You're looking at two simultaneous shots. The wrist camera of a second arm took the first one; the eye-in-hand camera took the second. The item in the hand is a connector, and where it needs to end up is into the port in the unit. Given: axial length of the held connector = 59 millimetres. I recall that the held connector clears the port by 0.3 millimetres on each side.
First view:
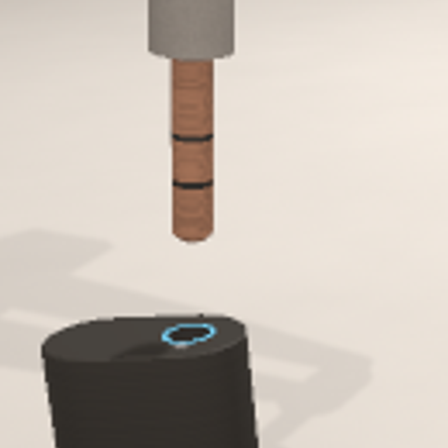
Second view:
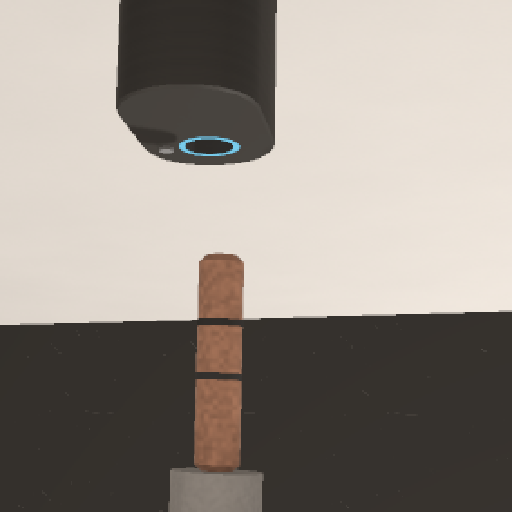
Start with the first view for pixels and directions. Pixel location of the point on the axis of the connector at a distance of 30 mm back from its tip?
(191, 51)
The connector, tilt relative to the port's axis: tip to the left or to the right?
Left
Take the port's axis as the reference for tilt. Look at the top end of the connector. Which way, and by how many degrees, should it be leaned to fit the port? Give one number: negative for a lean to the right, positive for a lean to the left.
+6°
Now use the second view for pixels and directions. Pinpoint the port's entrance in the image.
(209, 146)
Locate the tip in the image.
(221, 255)
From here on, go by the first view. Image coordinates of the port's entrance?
(188, 333)
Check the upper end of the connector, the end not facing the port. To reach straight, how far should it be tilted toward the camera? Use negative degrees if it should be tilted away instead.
-3°
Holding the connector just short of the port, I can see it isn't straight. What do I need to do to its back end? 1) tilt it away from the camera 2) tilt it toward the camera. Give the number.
1
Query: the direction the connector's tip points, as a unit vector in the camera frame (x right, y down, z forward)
[-0.06, 0.94, 0.34]
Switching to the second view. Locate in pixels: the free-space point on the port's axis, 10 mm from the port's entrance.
(207, 214)
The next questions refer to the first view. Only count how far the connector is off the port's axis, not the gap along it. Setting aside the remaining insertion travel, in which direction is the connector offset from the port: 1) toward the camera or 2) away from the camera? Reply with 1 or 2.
2
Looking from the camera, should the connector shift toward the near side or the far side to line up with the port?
Near side
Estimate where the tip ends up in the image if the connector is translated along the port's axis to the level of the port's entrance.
(203, 329)
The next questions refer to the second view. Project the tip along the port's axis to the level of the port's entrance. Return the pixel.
(224, 150)
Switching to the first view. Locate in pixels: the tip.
(192, 237)
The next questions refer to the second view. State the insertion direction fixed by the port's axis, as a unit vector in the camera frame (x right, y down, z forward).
[0.04, -0.98, 0.21]
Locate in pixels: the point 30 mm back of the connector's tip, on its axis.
(216, 471)
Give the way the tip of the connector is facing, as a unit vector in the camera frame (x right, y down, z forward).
[0.04, -0.99, 0.11]
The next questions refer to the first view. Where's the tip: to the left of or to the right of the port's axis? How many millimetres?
Right, 2 mm
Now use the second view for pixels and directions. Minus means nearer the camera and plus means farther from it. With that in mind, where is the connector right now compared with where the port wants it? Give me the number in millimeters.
+2 mm
